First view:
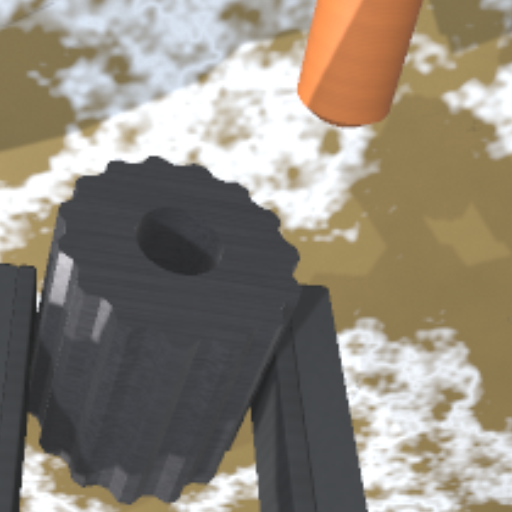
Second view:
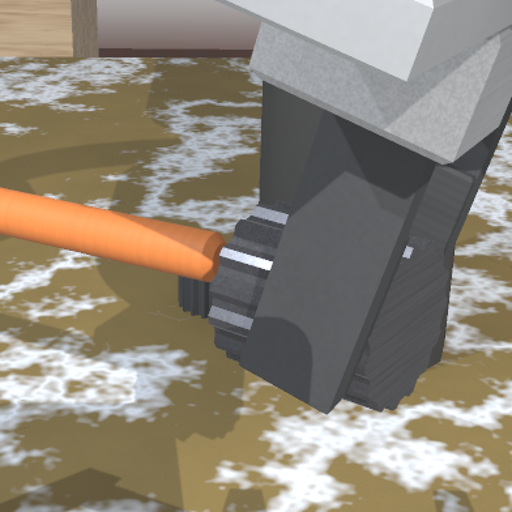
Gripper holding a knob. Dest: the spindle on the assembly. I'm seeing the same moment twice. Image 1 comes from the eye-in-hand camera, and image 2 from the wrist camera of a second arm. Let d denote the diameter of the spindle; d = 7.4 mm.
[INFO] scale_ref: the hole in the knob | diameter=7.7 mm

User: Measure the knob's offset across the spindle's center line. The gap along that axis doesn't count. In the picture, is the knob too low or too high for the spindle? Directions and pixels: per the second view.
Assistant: It's too low in the picture.
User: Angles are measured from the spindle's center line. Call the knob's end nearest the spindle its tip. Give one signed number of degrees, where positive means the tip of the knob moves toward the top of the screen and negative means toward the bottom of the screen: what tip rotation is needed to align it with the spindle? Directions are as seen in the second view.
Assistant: -4
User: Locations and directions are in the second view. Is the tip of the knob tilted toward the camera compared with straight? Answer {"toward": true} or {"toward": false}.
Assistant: {"toward": false}
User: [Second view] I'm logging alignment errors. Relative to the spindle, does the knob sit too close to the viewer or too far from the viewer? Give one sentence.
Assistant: It sits too close to the viewer.
